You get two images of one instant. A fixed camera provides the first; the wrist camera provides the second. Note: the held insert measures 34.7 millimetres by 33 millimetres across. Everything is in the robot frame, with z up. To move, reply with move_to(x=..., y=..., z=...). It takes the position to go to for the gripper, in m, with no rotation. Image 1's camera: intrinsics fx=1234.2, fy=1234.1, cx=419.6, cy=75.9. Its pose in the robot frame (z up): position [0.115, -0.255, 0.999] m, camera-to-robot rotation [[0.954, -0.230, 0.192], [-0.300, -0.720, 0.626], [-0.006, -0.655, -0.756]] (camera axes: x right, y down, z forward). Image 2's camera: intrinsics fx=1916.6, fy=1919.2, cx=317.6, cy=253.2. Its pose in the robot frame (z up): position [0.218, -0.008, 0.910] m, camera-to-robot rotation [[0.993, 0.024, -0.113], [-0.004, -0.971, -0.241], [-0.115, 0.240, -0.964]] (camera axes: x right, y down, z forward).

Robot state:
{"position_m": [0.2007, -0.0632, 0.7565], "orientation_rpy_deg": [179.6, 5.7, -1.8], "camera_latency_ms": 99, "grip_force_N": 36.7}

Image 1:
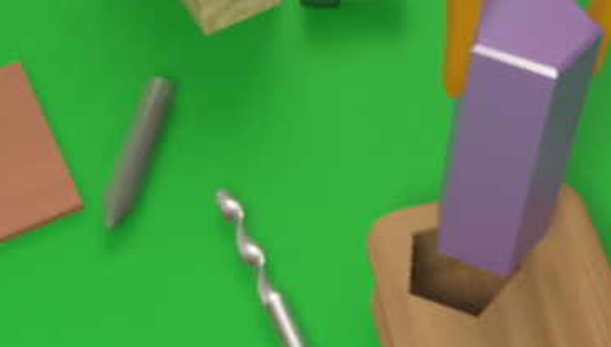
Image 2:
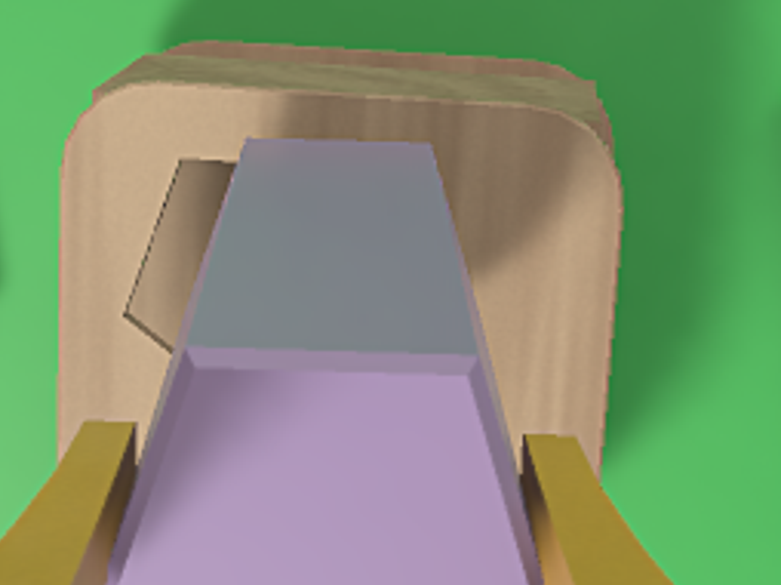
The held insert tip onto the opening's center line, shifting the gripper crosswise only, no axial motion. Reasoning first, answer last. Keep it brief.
Now at [0.2007, -0.0632, 0.7565]
Move by [-0.0097, -0.0048, 0.0000]
x: 0.2007 - 0.0097 = 0.1910
y: -0.0632 - 0.0048 = -0.0680
z: 0.7565 + 0.0000 = 0.7565
So: move_to(x=0.1910, y=-0.0680, z=0.7565)
